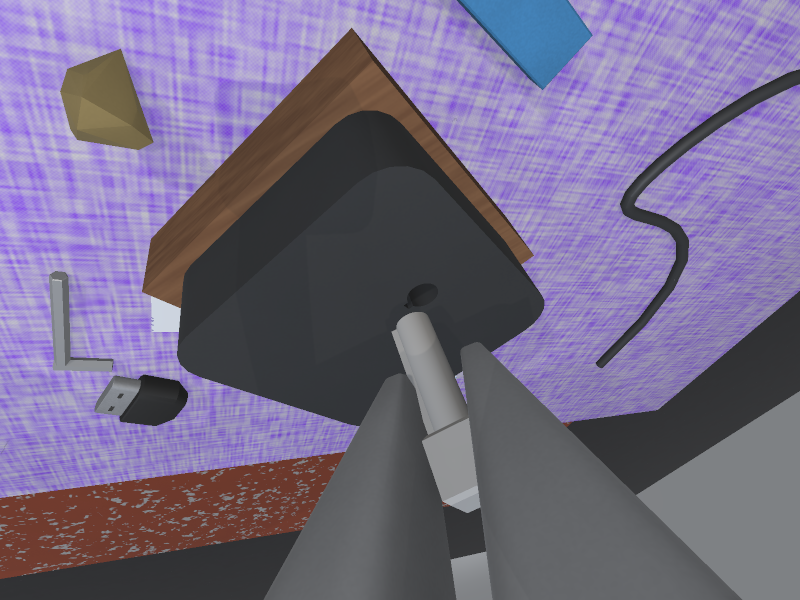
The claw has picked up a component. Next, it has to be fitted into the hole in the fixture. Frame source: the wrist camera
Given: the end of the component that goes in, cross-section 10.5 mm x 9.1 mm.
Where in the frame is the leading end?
x=412, y=323
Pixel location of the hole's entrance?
x=422, y=295
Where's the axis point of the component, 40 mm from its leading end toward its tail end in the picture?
x=471, y=469
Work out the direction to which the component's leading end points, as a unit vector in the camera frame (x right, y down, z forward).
[-0.28, -0.71, 0.65]
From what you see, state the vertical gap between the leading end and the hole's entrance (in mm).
9.6 mm
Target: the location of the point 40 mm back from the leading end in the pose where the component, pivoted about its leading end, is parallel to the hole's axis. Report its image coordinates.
x=468, y=469
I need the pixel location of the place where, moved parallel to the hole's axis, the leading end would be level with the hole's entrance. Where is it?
x=402, y=297
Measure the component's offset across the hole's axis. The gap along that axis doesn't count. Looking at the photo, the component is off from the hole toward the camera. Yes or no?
Yes
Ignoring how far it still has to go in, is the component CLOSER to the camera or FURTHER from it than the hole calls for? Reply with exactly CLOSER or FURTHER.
CLOSER
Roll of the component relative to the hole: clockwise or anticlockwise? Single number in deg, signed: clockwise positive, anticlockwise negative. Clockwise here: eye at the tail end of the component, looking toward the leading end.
12
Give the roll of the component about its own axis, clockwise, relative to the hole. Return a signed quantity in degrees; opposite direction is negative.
12
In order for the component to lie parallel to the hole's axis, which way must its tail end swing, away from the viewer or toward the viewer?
toward
